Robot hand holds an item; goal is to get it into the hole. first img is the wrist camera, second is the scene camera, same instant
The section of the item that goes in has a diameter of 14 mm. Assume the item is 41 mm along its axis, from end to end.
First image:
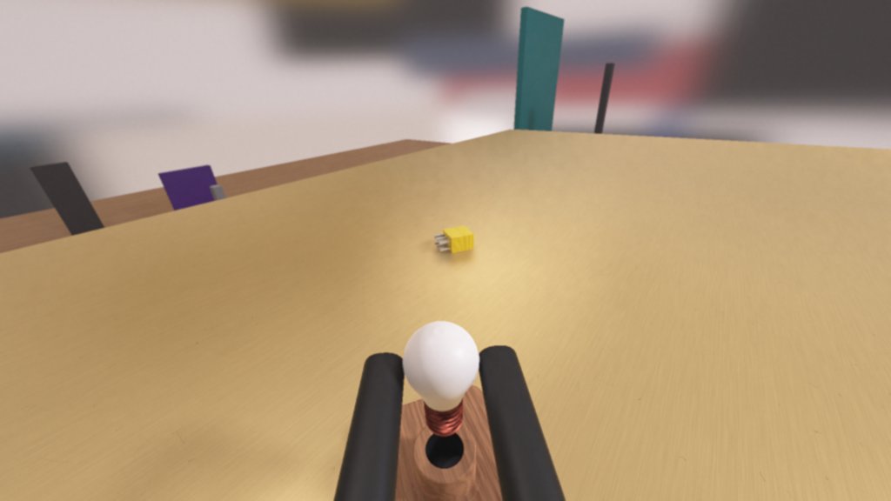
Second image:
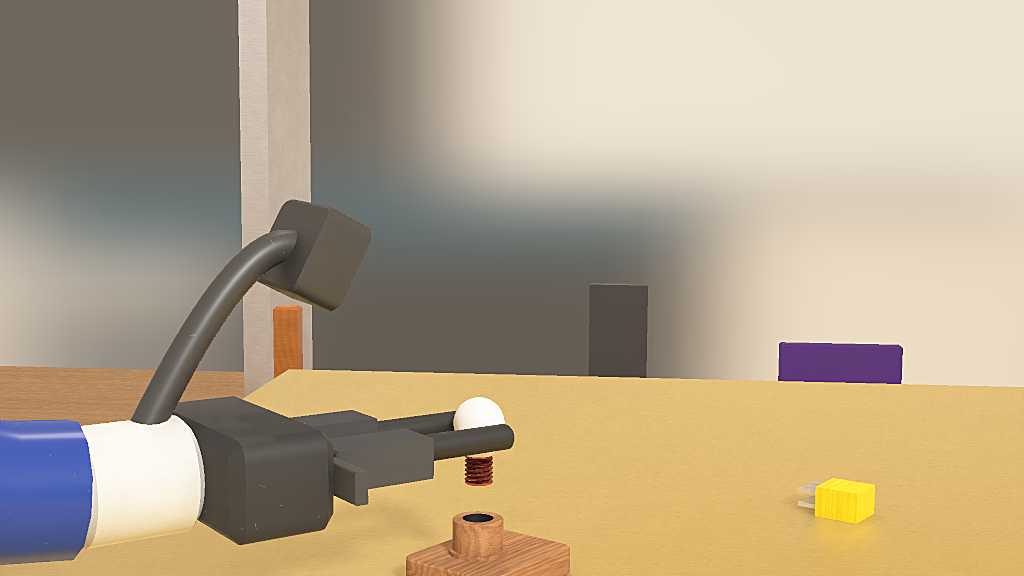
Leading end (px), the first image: x=444, y=418
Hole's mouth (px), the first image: x=444, y=448
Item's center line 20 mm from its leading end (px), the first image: x=442, y=380
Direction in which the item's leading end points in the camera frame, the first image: [0.04, 0.89, 0.46]
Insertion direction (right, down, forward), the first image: [0.03, 0.89, 0.46]
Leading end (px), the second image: x=478, y=482
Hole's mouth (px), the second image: x=477, y=518
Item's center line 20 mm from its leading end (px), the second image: x=478, y=441
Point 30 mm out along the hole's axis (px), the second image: x=478, y=457
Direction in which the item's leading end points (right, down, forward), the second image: [-0.01, 0.99, 0.11]
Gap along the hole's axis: 17.5 mm
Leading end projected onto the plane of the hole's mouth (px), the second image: x=478, y=518
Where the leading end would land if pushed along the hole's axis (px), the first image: x=445, y=447
